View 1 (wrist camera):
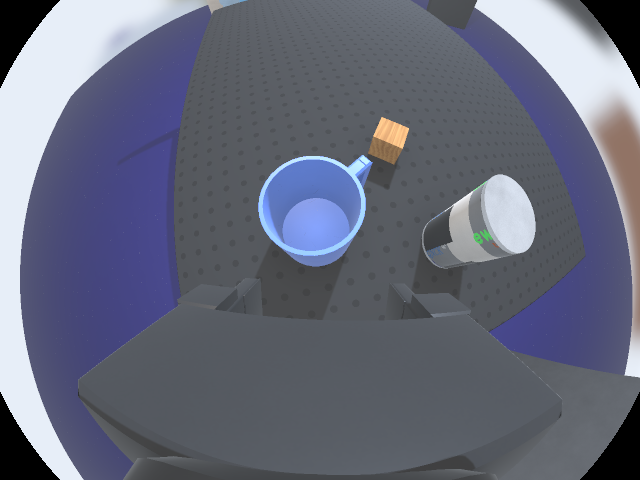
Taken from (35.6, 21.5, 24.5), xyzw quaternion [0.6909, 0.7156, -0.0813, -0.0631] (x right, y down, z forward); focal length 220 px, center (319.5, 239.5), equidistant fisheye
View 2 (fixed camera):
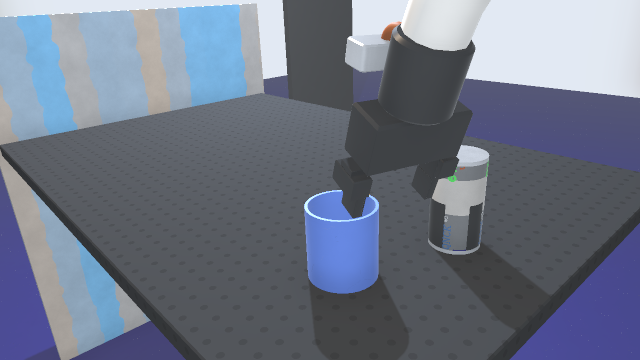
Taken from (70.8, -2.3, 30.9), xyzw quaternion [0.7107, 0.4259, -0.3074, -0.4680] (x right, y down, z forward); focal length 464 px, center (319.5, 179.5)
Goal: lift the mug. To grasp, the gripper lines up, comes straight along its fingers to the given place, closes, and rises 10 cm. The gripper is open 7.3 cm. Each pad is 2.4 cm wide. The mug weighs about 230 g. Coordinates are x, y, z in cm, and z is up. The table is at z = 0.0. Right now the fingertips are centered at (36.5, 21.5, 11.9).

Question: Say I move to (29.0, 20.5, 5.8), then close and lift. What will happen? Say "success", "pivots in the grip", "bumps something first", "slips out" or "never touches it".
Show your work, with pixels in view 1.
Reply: Open fingertips: (276, 209) and (356, 211)
Their height above the table: 5.8 cm
Way in: a finger hits the mug at (264, 225).
Answer: bumps something first
